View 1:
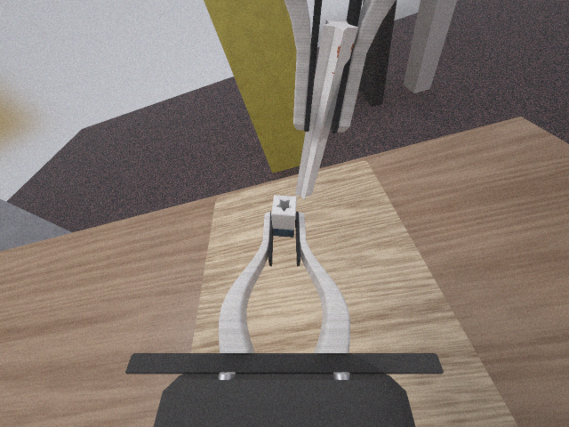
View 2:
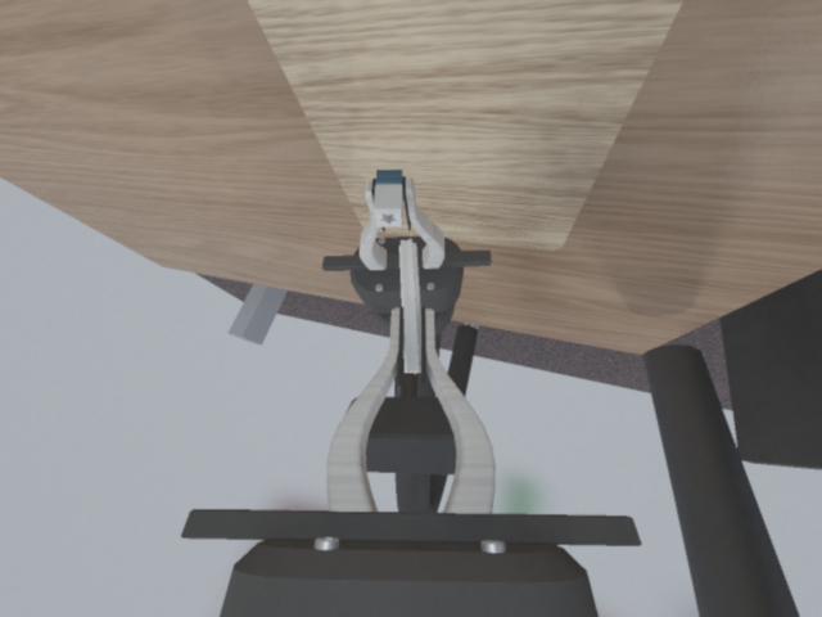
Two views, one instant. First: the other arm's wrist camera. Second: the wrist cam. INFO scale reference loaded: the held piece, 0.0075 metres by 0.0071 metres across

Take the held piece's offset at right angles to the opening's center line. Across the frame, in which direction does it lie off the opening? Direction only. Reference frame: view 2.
right

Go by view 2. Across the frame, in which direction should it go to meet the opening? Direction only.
left

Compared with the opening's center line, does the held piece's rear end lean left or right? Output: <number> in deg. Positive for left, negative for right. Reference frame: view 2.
-4

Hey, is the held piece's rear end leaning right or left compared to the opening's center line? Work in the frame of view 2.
right

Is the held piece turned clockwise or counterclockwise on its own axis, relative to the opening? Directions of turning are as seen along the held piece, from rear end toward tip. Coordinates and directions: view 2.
counterclockwise

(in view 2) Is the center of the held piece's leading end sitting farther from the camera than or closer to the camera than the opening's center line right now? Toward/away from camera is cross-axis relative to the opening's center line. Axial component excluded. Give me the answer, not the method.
farther

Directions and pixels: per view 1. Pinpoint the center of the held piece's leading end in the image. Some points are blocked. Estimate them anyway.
(303, 193)

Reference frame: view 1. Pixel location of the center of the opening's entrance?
(284, 204)

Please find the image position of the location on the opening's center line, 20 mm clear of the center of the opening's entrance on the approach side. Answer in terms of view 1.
(284, 175)

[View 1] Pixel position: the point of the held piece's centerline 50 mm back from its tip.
(333, 53)

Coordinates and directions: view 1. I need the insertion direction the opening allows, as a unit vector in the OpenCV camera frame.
[0.00, 0.57, 0.82]

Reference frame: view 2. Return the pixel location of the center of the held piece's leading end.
(407, 243)

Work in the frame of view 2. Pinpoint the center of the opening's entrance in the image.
(388, 219)

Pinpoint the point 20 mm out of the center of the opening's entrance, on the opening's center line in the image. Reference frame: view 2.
(386, 258)

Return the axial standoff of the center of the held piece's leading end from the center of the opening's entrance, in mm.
12 mm

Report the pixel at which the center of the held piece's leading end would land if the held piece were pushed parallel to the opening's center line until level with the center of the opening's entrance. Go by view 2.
(407, 221)

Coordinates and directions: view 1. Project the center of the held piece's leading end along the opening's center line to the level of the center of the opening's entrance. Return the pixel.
(301, 208)
